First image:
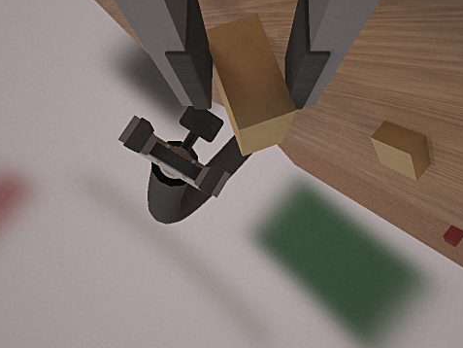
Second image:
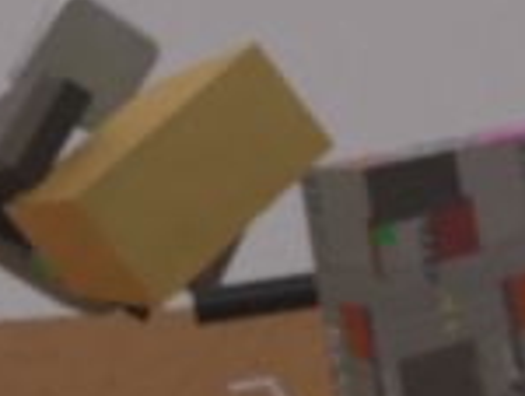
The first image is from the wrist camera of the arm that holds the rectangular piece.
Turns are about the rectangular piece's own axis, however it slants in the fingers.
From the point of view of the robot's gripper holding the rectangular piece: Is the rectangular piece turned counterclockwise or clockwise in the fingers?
Counterclockwise

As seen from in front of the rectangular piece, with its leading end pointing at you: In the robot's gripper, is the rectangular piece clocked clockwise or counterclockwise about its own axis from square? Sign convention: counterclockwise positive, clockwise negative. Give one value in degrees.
-20

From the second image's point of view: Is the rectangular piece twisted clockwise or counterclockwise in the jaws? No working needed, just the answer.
Clockwise

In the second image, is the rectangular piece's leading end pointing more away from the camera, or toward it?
Toward
